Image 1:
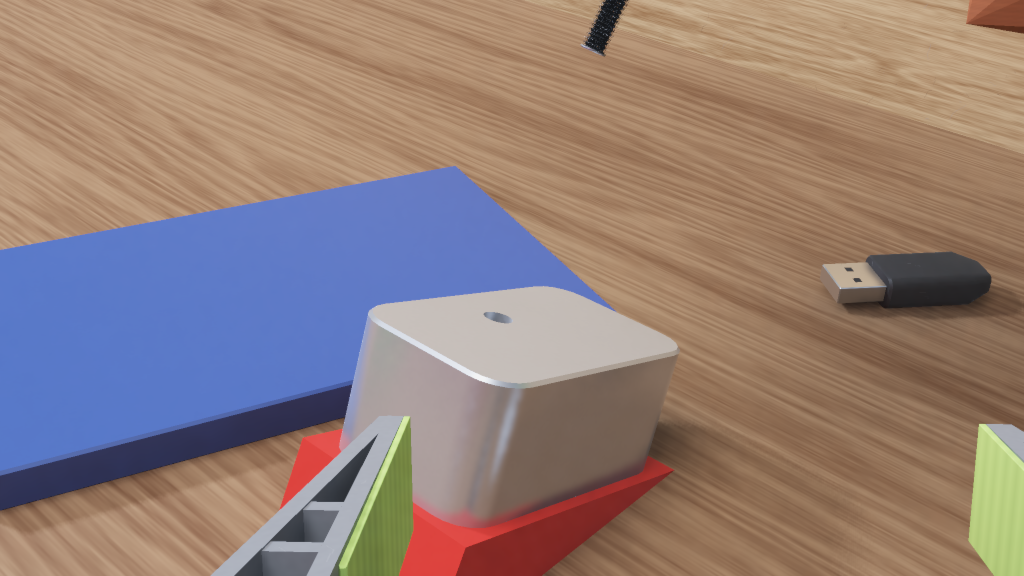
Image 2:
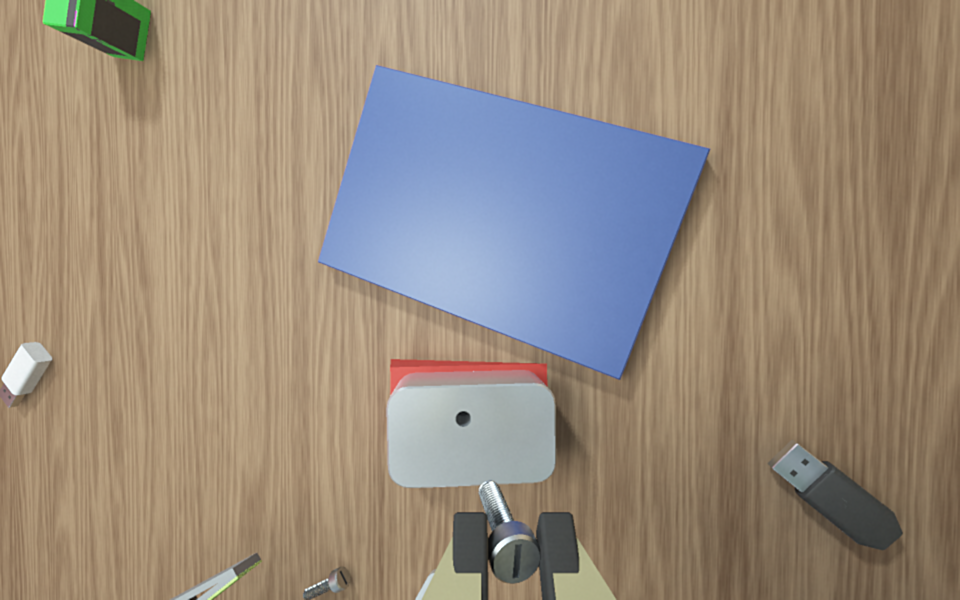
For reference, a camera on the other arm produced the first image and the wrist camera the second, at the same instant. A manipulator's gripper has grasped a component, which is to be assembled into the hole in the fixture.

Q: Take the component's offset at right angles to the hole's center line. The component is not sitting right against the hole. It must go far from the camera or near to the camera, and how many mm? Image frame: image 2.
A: Near to the camera, by 2 mm.
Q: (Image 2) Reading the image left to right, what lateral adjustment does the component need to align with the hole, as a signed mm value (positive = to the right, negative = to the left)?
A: -5 mm
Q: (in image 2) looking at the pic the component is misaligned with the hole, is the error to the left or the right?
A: to the right
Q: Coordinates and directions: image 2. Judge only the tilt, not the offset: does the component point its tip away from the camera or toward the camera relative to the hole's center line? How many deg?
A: toward, 7 deg
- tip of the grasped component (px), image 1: (592, 51)
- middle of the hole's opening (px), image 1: (498, 317)
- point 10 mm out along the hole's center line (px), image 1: (511, 265)
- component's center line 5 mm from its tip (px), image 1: (604, 24)
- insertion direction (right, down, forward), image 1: [-0.24, 0.93, 0.28]
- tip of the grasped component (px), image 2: (489, 490)
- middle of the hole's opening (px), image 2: (463, 418)
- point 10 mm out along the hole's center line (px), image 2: (463, 428)
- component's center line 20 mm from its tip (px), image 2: (512, 550)
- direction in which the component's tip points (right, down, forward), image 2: [-0.20, -0.13, 0.97]
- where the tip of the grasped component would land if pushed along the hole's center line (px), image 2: (478, 423)
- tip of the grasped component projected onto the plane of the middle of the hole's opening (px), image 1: (522, 318)
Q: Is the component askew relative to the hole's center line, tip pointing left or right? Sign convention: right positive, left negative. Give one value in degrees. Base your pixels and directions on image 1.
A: -10
